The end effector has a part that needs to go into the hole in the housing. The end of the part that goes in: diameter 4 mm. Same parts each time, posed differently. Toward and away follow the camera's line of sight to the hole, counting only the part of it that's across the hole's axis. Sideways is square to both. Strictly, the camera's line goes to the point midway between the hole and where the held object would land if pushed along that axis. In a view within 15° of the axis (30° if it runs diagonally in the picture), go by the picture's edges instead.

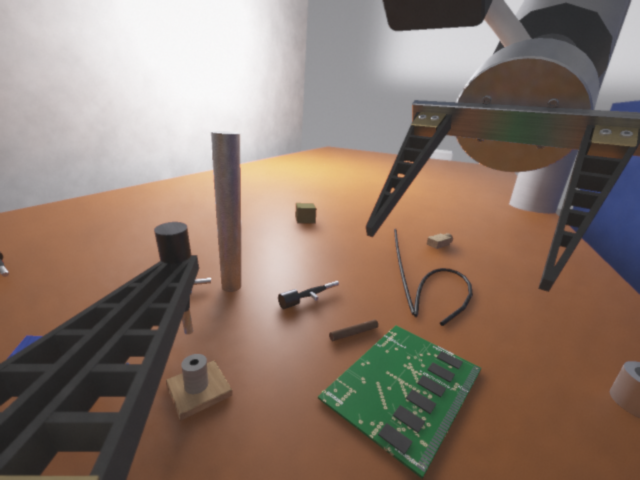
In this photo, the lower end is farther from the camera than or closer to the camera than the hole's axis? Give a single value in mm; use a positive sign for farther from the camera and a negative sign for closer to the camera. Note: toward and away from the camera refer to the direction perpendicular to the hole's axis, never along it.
-0.9
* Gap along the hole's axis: 19.5 mm

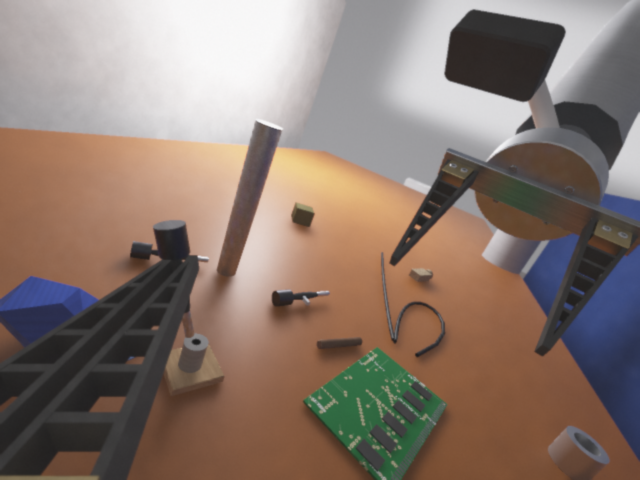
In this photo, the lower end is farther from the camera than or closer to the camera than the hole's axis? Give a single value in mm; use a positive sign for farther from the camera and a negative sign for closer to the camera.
-8.6
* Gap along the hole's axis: 11.1 mm

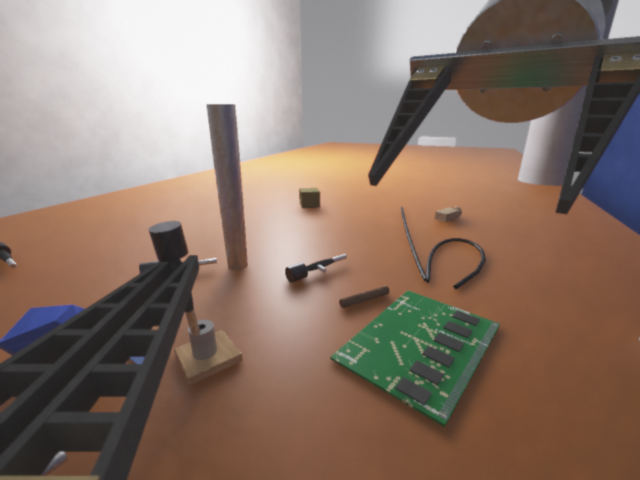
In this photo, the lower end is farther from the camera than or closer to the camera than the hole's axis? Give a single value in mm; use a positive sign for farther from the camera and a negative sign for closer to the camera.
-5.4
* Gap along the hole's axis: 0.7 mm

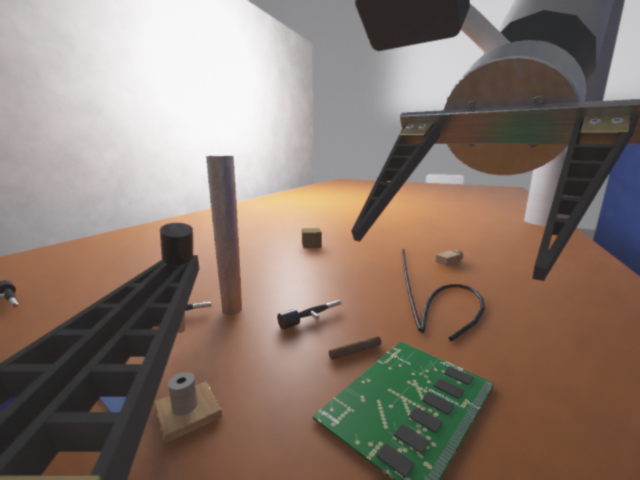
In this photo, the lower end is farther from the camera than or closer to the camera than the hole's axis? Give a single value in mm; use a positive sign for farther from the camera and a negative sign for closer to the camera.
4.4
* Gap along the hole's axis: 24.2 mm

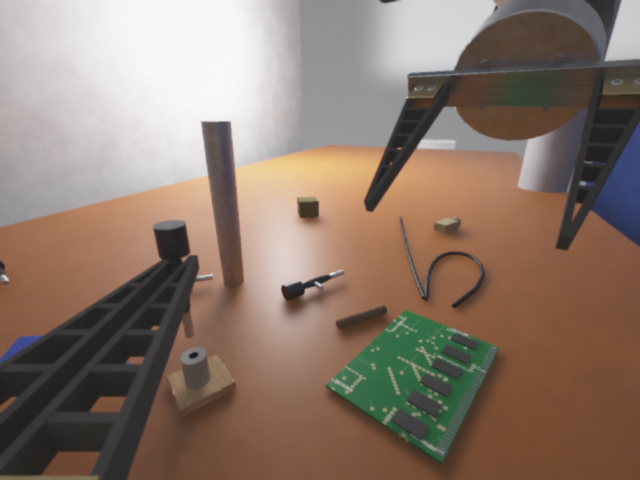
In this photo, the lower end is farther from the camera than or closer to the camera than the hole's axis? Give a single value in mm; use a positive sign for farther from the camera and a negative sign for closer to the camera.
0.0
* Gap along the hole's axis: 11.5 mm

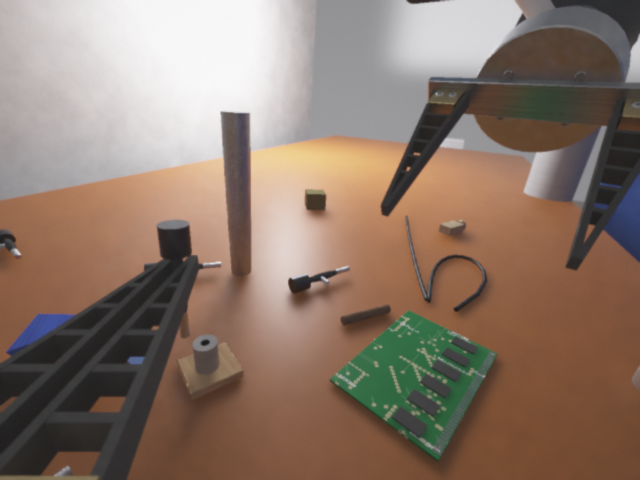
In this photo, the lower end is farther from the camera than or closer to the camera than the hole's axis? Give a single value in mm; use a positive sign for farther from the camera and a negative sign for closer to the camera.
-3.9
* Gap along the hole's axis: 9.6 mm

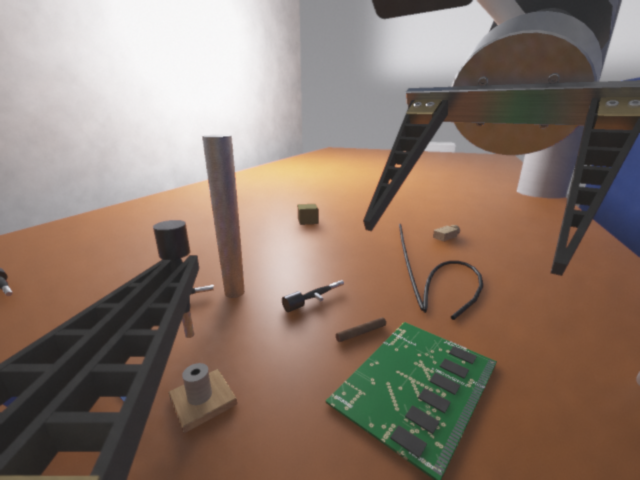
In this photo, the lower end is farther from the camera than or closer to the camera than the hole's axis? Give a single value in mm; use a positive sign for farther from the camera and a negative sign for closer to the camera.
1.0
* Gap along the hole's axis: 20.6 mm
